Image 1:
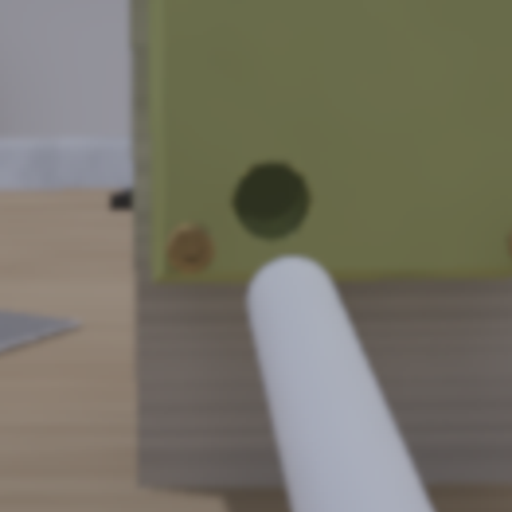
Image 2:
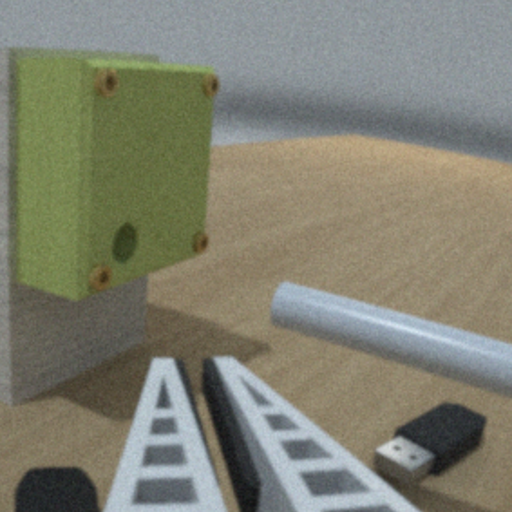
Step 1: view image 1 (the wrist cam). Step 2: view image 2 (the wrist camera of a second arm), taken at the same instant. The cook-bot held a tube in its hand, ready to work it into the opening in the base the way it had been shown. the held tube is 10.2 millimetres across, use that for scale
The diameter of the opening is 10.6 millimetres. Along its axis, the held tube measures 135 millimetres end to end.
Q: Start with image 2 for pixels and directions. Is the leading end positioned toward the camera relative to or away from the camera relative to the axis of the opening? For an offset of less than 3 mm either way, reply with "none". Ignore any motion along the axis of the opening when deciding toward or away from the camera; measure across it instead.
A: none
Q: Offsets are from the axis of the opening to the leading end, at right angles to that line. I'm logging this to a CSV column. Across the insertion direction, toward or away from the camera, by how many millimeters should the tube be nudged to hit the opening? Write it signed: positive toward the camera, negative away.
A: 1.4
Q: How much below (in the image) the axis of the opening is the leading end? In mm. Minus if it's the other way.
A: 4.5
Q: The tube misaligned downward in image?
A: Yes
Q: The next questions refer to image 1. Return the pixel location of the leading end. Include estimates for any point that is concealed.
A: (291,301)
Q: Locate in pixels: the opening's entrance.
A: (271,202)
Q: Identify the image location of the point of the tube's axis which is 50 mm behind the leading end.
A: (328,413)
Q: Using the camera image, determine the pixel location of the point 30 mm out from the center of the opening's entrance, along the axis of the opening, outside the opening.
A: (285,240)
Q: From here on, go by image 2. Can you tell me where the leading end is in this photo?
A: (280,304)
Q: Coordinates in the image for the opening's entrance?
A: (126,244)
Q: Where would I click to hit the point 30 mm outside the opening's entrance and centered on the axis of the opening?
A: (229,270)
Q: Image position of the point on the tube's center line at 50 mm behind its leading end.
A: (497,367)
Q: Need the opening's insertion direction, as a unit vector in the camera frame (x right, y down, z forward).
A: [-0.77, -0.25, 0.59]
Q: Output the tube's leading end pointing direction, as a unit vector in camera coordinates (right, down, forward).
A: [-0.77, -0.25, 0.59]
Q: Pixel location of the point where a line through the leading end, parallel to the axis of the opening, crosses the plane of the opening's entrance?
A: (125,262)
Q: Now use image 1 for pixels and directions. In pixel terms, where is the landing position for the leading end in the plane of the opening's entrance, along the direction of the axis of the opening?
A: (270,236)
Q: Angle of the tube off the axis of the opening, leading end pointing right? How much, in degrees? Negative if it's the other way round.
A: 0.0
